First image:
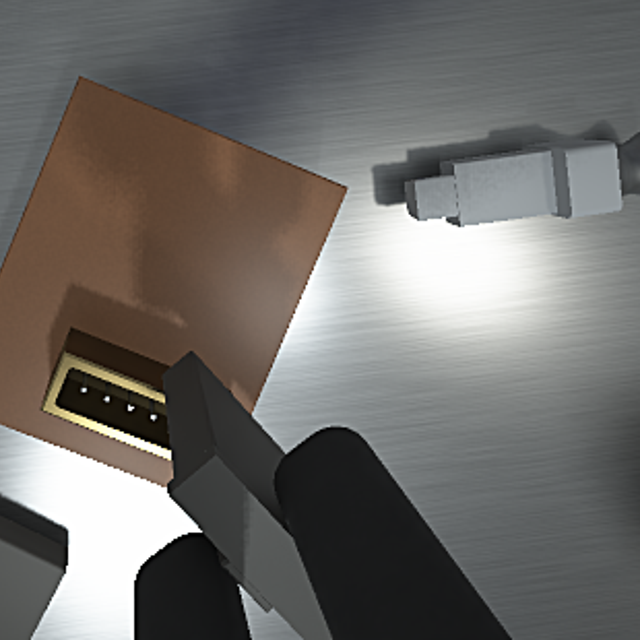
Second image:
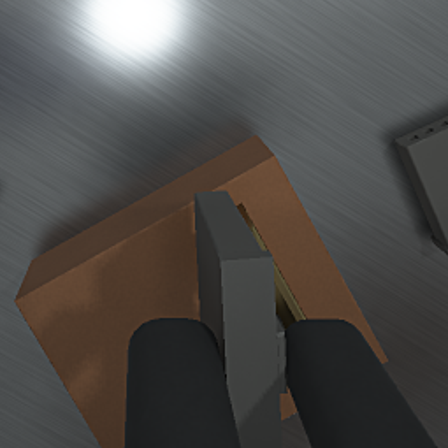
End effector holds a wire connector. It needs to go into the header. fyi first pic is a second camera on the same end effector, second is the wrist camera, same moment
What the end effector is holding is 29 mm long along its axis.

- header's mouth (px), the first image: (142,417)
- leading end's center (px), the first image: (231,423)
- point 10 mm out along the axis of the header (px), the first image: (143,451)
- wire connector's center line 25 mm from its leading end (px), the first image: (266,536)
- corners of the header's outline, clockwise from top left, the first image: (69,366), (230,428), (213,467), (53,405)
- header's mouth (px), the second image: (269,309)
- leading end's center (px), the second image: (214,263)
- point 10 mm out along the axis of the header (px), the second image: (283,343)
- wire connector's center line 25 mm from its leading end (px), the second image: (244,346)
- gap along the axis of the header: 1 mm
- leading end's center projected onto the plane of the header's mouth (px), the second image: (213,261)
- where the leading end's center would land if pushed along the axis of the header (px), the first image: (231,421)

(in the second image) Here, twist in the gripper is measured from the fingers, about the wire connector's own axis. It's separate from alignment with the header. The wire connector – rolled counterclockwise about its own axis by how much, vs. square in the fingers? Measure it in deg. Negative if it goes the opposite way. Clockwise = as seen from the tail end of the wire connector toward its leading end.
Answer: 4

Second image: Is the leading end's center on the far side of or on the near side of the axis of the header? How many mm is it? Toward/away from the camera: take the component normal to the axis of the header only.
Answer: near side, 13 mm

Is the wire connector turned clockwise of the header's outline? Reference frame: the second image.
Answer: Yes.

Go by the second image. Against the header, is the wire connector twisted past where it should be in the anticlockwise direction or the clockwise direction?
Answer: clockwise

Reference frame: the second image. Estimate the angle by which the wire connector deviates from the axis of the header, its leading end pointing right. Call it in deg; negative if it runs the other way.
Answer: -2

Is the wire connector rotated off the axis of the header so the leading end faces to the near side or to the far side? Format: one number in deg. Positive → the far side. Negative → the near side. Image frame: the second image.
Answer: 1

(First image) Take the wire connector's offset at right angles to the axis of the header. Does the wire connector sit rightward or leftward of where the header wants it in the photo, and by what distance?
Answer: Rightward, 14 mm
